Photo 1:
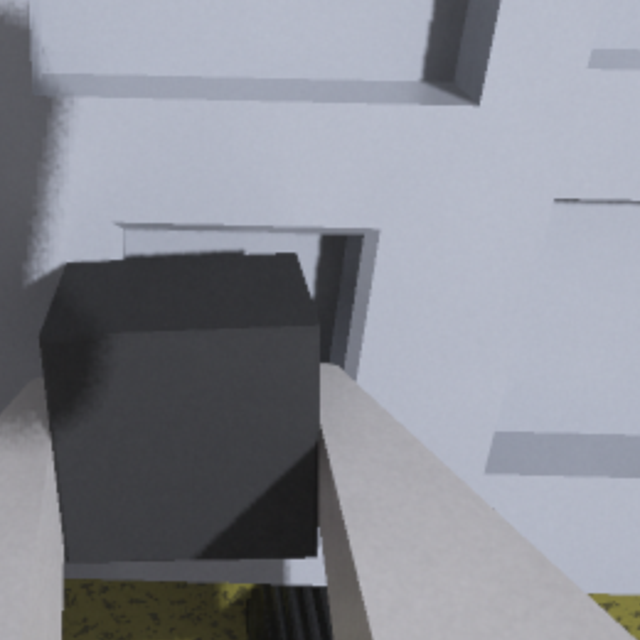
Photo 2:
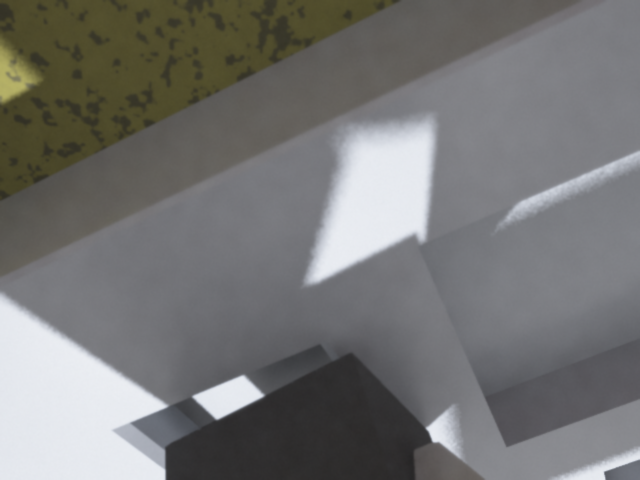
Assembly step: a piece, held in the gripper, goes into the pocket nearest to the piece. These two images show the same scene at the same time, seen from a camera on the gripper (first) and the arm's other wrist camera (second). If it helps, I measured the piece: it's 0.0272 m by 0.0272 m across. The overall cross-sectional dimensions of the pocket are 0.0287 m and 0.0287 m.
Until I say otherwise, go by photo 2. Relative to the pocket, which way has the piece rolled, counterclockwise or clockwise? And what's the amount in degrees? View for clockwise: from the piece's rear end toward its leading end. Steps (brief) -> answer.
Across its leading end, its midline runs from x=230, y=472 to x=391, y=395
Matched to the pocket, that would run from x=225, y=470 to x=393, y=398
So it's rolled about 5° counterclockwise
So: counterclockwise, 5°

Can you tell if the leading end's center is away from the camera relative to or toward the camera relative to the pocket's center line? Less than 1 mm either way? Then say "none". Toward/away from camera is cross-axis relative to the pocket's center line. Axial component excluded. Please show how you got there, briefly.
Photo 2: leading end at x=308, y=435, pocket at x=272, y=443
Photo 1: leading end at x=185, y=358, pocket at x=236, y=340
Let g be the gap along the axis, d the offset away from photo 2's camera, and s the offset to the right in photo 2
s ≈ 5.2 mm
In photo 2 it looks -0.6 mm out along the axis: 0.85 g + 0.53 d - 0.02 s = -0.6
In photo 1 it looks 1.4 mm out along the axis: 0.52 g - 0.71 d - 0.48 s = 1.4
Solving: g = 1.9 mm, d = -4.1 mm
So: toward

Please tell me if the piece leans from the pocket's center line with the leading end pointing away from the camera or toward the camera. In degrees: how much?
toward, 5°

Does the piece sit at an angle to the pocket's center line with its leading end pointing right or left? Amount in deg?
left, 4°

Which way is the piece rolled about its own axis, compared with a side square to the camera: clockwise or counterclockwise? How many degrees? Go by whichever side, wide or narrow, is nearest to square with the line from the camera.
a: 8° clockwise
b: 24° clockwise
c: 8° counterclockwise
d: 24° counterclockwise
d
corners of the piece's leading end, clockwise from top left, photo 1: x=71, y=264, x=291, y=255, x=292, y=446, x=90, y=452
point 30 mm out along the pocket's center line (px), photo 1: x=258, y=499
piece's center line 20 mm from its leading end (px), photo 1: x=184, y=441
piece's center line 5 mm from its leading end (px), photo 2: x=315, y=469
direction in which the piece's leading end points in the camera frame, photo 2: [-0.22, -0.66, 0.72]
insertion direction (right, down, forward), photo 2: [-0.14, -0.61, 0.78]
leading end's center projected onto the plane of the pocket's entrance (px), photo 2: x=306, y=423
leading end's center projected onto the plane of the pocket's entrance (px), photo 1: x=185, y=350
